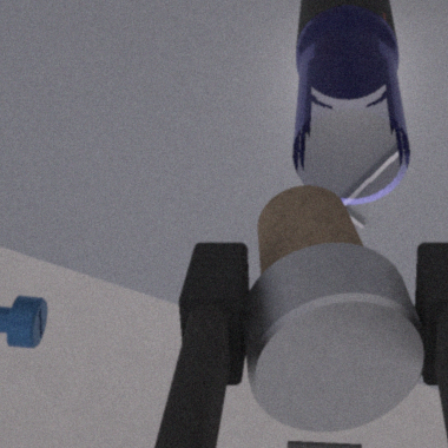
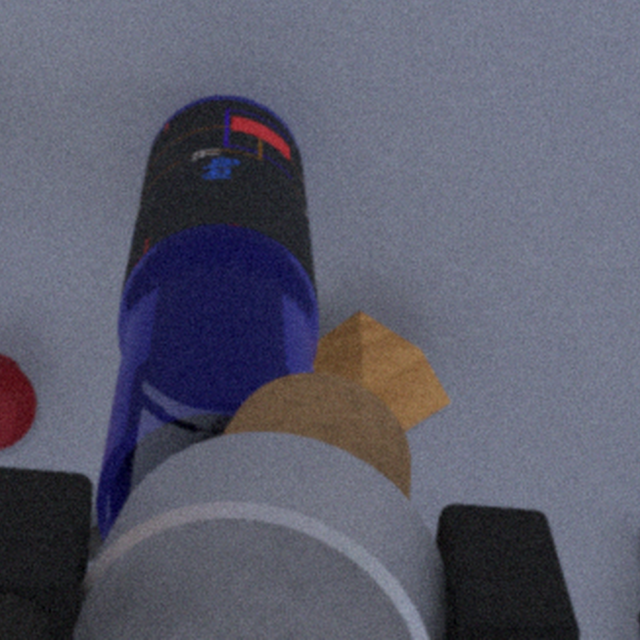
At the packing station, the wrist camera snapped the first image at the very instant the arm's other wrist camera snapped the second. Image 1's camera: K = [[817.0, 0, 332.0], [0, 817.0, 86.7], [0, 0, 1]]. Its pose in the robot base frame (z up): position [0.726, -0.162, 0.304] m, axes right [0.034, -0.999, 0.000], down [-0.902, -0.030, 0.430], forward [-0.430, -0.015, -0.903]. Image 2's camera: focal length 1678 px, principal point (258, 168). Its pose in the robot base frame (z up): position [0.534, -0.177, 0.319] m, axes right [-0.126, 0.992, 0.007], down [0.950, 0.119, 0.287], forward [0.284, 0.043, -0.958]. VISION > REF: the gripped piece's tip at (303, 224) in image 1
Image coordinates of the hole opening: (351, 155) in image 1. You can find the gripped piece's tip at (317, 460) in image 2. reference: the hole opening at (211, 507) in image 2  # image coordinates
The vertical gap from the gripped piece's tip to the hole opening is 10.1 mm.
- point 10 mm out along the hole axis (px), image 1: (352, 178)
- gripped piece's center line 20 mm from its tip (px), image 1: (317, 280)
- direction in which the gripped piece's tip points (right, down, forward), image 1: [-0.18, -0.43, 0.88]
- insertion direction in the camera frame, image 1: [0.00, -0.43, 0.90]
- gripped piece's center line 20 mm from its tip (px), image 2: (289, 545)
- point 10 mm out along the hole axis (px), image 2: (209, 549)
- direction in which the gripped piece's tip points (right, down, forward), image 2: [0.17, -0.26, 0.95]
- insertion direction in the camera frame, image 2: [-0.01, -0.29, 0.96]
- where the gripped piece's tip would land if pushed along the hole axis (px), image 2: (314, 421)
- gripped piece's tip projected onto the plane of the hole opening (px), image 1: (304, 199)

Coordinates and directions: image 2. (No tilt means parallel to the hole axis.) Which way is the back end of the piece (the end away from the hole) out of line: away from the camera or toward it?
Toward it

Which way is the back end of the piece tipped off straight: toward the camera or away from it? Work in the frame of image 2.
The back end is tipped toward the camera.

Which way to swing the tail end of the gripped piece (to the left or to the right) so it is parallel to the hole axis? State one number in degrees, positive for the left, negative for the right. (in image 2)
-10

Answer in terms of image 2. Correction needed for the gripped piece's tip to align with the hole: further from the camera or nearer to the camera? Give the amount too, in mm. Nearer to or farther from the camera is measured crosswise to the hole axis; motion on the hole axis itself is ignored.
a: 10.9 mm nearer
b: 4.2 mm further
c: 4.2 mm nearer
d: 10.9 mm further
d
